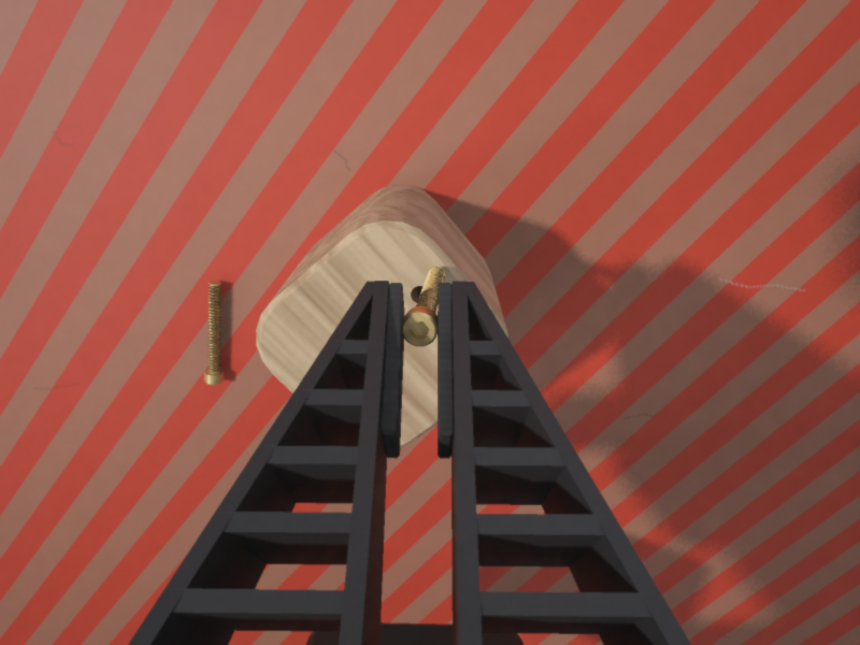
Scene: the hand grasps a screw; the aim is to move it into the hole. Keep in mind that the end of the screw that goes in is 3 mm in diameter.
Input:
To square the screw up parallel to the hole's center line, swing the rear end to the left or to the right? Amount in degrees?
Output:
5° right
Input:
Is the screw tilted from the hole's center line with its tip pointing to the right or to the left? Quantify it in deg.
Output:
5° right
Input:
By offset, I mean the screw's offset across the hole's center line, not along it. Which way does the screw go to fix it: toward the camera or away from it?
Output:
Away from the camera, 4 mm.
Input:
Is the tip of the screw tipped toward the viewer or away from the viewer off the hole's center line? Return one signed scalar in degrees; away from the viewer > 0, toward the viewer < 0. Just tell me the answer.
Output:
2
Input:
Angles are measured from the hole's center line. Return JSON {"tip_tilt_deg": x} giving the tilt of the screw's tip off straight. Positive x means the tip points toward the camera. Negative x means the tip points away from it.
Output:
{"tip_tilt_deg": -2}
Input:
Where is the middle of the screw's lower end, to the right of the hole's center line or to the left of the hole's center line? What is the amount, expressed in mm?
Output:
3 mm right
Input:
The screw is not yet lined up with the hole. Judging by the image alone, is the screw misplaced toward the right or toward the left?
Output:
Toward the right
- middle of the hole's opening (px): [420, 294]
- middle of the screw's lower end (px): [436, 274]
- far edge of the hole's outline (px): [419, 303]
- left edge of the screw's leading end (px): [428, 274]
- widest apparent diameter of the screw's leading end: 17 px
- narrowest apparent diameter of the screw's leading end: 16 px
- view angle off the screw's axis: 16°
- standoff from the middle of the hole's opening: 2 mm
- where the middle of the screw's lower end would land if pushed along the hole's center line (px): [436, 272]
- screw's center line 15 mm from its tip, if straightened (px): [437, 306]
